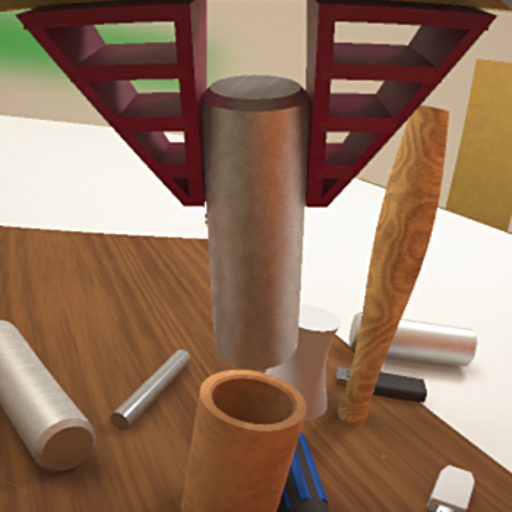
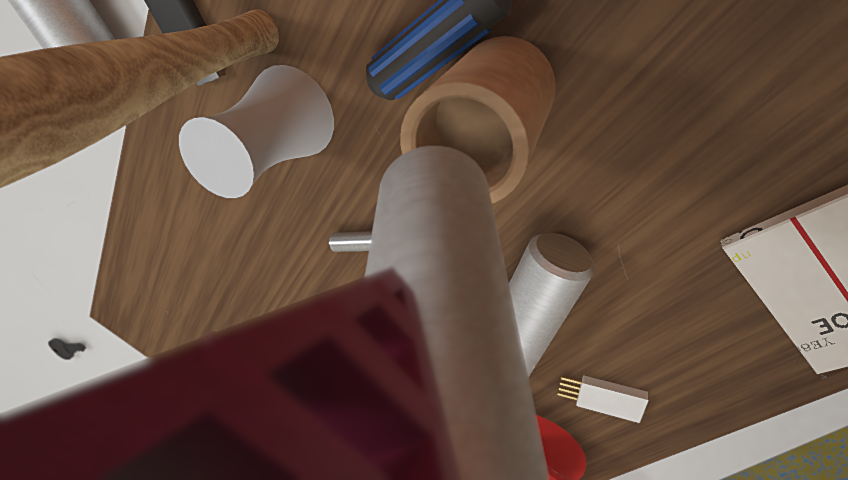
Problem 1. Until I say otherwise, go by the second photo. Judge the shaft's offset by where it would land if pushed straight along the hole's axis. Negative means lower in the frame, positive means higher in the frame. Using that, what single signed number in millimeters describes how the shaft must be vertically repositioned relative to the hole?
+4 mm

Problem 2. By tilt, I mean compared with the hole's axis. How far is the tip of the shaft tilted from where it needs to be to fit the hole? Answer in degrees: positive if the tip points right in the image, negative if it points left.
-19°

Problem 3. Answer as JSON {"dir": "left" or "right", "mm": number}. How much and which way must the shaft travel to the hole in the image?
{"dir": "right", "mm": 2}

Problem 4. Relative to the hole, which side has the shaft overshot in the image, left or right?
Left
